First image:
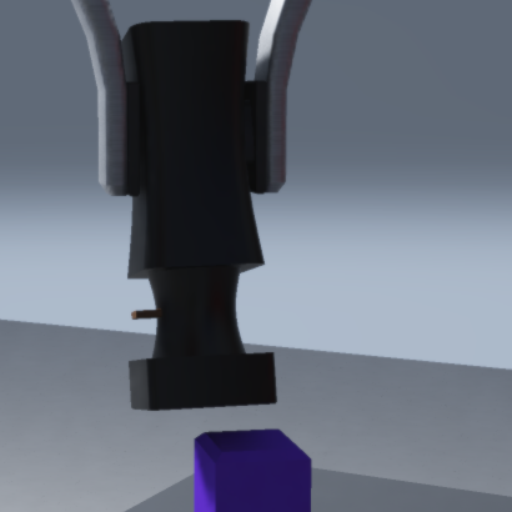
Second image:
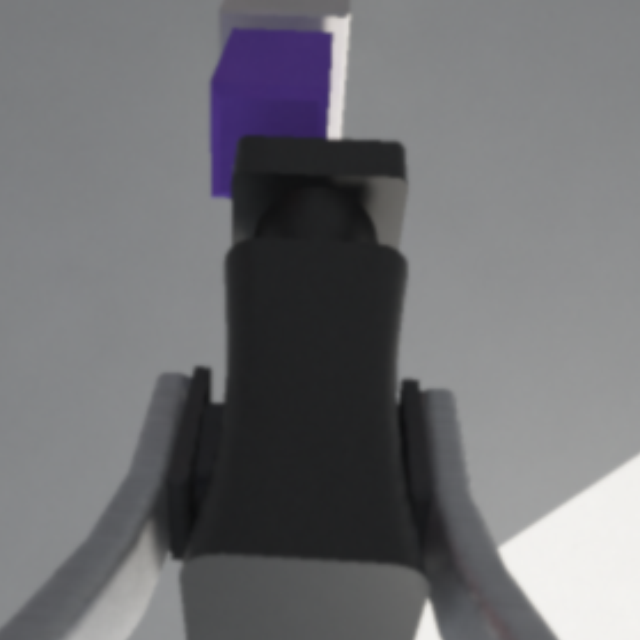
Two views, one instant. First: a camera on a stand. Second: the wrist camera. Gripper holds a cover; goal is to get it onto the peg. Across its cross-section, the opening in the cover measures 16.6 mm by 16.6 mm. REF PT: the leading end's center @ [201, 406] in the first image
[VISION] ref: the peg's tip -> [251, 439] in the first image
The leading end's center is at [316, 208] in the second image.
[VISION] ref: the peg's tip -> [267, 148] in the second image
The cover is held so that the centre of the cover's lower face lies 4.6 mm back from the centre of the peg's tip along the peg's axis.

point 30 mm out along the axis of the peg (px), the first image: [252, 265]
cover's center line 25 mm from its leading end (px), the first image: [193, 263]
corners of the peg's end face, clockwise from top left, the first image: [204, 431], [278, 428], [300, 448], [222, 452]
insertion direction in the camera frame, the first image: [0.01, 0.99, 0.14]
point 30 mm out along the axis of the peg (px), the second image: [249, 240]
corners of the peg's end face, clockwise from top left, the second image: [219, 96], [319, 101], [313, 196], [219, 192]
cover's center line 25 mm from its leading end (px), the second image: [311, 331]
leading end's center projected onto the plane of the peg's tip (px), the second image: [317, 195]
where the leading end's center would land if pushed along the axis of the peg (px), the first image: [201, 432]
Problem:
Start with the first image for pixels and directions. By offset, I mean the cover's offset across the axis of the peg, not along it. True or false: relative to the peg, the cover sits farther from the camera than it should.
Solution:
True
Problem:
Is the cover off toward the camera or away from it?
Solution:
away
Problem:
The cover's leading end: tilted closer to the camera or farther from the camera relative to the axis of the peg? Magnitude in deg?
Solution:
12 deg closer
